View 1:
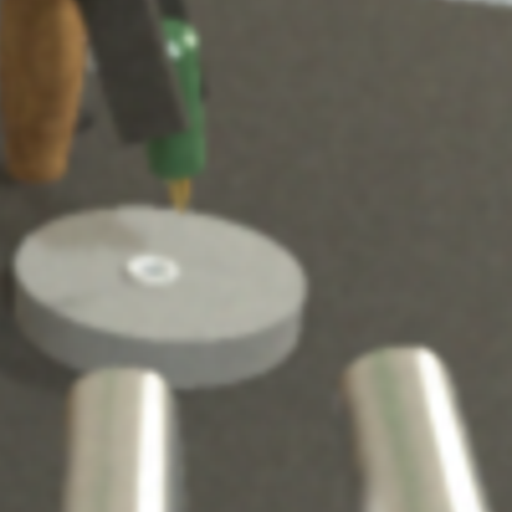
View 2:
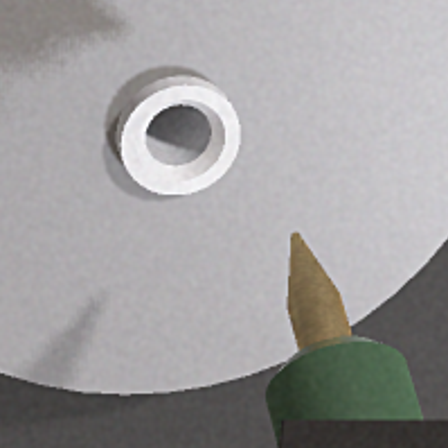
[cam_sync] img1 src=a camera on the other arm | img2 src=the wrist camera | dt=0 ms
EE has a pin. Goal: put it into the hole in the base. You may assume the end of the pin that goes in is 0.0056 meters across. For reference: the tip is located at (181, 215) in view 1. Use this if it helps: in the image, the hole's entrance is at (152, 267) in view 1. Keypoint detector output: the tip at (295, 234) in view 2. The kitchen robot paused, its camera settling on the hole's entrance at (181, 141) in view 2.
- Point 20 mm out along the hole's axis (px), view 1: (158, 199)
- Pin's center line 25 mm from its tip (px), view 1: (174, 140)
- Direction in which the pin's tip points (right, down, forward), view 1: [0.11, 0.69, 0.71]
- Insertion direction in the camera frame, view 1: [-0.07, 0.88, 0.47]
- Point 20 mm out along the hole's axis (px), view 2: (234, 244)
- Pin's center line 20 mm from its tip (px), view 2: (341, 400)
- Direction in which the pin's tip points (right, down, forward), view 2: [-0.27, -0.89, 0.38]
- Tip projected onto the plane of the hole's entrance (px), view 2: (244, 144)
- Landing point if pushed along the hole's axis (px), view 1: (174, 275)
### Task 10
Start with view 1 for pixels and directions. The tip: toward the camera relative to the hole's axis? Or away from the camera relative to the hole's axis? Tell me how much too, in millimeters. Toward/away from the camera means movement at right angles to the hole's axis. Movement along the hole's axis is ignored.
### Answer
Toward, 3.3 mm
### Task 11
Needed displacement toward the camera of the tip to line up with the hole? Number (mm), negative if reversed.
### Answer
-3.3
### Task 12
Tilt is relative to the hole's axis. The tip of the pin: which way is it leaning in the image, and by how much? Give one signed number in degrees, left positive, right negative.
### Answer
-9°
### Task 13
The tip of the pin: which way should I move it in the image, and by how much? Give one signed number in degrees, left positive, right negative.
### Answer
9°
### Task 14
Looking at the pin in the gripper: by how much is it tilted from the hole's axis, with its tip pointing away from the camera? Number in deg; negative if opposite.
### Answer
19
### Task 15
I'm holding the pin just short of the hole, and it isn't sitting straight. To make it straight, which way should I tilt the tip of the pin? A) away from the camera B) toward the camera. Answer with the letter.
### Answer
B
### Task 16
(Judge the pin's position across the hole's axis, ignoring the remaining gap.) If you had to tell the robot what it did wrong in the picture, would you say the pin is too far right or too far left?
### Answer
I'd say it's too far right.
